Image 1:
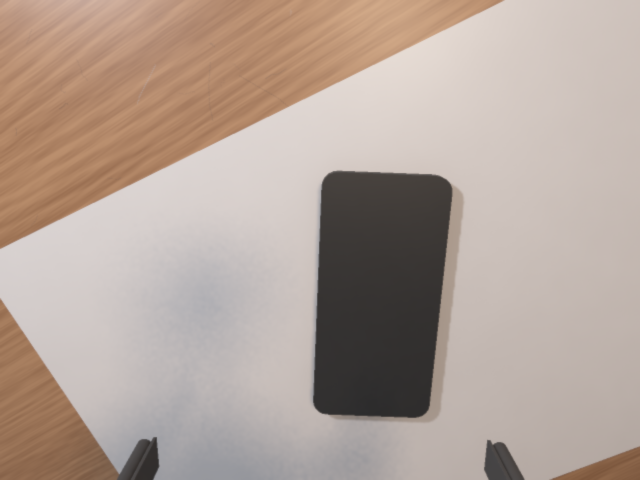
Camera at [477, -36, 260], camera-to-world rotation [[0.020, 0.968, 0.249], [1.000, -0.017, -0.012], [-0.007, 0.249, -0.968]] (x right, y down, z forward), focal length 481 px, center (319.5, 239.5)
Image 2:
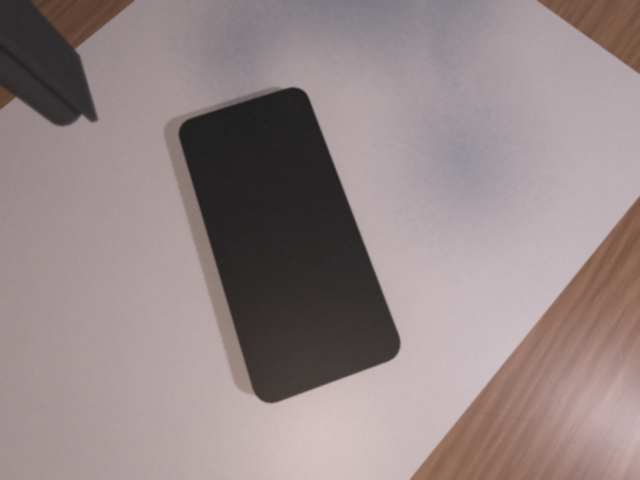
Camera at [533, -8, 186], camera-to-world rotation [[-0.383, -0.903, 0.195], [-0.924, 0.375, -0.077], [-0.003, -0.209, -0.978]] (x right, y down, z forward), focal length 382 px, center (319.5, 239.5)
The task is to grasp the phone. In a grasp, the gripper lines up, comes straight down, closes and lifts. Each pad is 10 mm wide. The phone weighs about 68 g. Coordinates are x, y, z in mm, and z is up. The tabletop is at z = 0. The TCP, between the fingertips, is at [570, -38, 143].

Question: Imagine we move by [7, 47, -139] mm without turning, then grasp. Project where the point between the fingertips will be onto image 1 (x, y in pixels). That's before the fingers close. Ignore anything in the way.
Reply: [406, 296]

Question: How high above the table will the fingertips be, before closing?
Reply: 4 mm

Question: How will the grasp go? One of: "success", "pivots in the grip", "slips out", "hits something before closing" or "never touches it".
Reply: hits something before closing

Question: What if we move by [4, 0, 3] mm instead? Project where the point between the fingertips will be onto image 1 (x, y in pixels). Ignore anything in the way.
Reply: [321, 473]

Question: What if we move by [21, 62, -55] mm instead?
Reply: [476, 404]

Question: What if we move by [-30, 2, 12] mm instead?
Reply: [325, 380]
